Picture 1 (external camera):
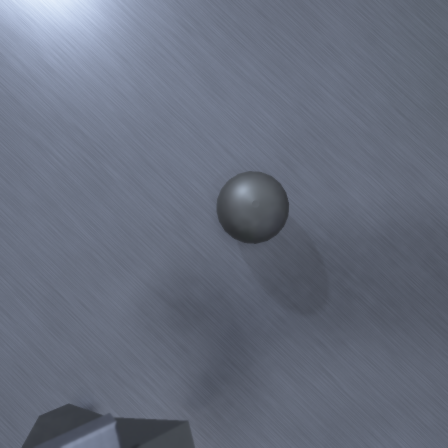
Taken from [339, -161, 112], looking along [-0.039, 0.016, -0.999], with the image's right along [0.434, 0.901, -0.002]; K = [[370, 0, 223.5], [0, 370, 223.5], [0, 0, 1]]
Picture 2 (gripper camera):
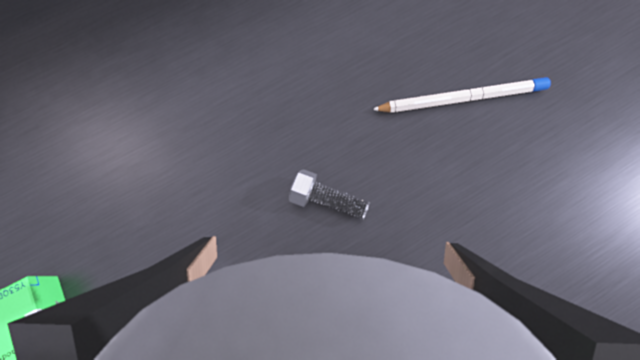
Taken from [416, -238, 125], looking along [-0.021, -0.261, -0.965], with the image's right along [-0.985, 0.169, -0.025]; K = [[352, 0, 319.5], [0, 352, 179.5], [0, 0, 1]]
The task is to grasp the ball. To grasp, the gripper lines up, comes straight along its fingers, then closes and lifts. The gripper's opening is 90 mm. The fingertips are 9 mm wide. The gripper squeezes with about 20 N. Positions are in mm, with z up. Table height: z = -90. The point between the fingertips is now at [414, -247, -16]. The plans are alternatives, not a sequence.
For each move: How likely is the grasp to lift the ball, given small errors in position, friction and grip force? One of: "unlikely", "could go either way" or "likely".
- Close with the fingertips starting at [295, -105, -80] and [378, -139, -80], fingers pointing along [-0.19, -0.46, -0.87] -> unlikely
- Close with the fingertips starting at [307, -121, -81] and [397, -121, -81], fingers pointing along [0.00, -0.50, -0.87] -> unlikely
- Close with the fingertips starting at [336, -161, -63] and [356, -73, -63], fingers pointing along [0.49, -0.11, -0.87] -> unlikely
